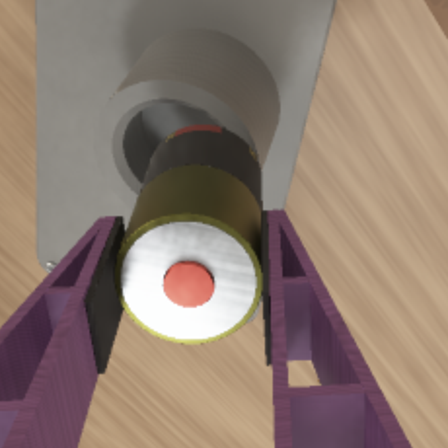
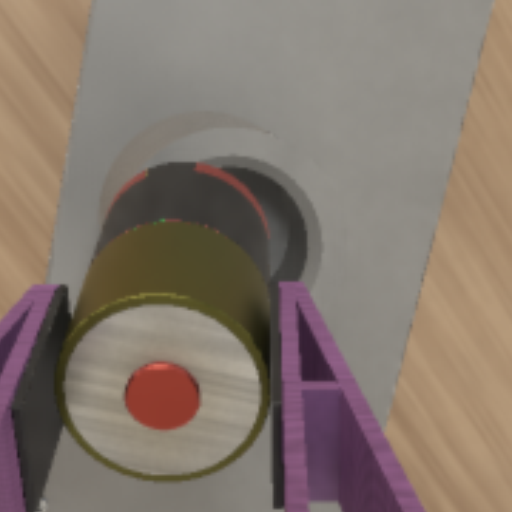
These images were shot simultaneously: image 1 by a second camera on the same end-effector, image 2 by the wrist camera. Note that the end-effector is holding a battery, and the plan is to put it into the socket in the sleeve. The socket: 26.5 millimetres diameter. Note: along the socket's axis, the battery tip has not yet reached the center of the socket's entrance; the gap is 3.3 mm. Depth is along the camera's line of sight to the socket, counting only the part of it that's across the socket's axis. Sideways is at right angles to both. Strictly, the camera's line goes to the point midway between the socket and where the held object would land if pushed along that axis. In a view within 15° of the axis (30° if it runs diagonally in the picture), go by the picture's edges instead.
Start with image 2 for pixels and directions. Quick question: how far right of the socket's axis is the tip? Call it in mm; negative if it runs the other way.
-7.6
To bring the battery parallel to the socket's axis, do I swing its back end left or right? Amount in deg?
Right, 11 degrees
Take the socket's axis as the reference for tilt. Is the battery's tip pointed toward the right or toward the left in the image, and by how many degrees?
Toward the right, 11°
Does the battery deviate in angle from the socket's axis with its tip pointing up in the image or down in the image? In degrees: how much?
Up, 10 degrees
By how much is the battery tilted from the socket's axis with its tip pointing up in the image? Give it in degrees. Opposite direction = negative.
+10
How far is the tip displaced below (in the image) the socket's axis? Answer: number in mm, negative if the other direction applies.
-2.7
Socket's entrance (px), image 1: [176, 159]
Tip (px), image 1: [205, 178]
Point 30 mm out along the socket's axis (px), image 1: [137, 234]
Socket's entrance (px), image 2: [231, 250]
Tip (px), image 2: [187, 240]
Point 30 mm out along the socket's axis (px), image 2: [266, 293]
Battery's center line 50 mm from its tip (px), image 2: [163, 393]
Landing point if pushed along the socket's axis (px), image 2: [184, 236]
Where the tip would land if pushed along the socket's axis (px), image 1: [209, 171]
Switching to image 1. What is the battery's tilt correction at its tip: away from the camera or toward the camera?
The tip needs 14° toward the camera.
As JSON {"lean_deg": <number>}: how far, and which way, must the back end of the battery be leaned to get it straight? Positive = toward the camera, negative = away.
{"lean_deg": -14}
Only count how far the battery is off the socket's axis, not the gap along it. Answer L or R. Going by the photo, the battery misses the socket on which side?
R
